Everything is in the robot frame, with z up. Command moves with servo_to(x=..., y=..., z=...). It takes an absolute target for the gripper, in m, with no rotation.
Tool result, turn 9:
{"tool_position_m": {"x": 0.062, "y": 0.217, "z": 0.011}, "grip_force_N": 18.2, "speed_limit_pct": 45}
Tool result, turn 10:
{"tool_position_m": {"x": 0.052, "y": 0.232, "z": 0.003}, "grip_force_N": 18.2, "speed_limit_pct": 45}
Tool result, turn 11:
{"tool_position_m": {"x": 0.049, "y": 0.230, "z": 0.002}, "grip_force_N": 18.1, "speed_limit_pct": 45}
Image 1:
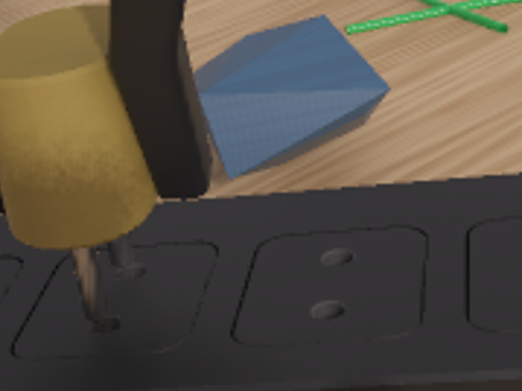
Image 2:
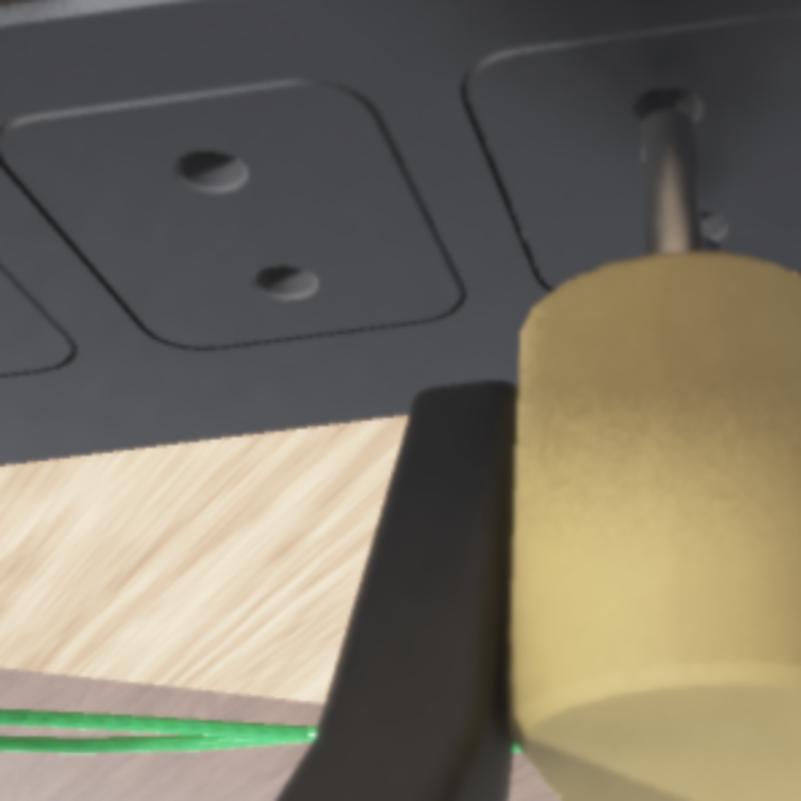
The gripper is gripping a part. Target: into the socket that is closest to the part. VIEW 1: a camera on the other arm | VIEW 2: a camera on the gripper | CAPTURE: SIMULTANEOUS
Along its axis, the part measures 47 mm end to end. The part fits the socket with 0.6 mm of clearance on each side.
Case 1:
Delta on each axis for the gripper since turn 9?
{"x": -0.013, "y": 0.013, "z": -0.009}
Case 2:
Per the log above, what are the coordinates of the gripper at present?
{"x": 0.049, "y": 0.230, "z": 0.002}
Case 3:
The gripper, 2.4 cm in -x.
servo_to(x=0.025, y=0.230, z=0.002)
